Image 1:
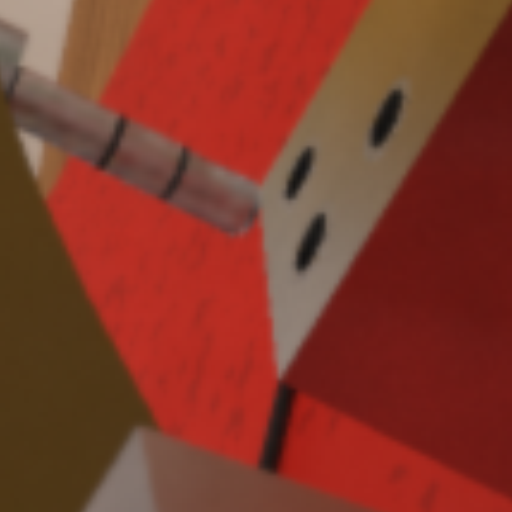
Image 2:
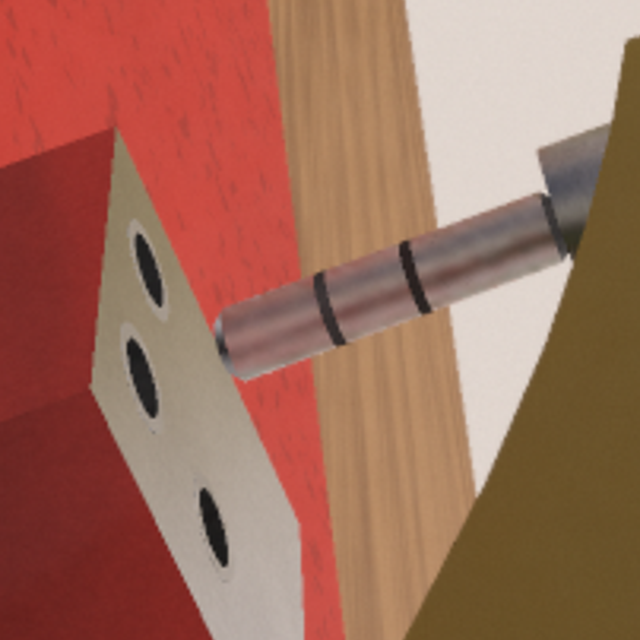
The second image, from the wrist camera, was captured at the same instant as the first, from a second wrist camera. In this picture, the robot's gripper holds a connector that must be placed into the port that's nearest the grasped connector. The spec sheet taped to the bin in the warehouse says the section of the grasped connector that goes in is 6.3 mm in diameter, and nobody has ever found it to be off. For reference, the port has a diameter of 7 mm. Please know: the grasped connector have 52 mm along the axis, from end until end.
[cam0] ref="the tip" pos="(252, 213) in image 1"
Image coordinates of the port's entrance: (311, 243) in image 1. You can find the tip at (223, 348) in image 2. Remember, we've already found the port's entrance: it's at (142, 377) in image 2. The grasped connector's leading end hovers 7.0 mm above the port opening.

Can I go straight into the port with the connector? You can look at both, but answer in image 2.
Yes. It's lined up and straight, so guide it straight in.
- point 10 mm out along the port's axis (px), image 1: (226, 200)
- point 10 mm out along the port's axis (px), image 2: (257, 335)
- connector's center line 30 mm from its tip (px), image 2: (562, 223)
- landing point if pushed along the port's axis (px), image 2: (142, 378)
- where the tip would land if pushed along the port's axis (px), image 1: (311, 243)

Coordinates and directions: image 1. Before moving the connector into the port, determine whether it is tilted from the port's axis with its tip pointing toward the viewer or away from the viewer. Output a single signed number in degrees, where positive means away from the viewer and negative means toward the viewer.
0
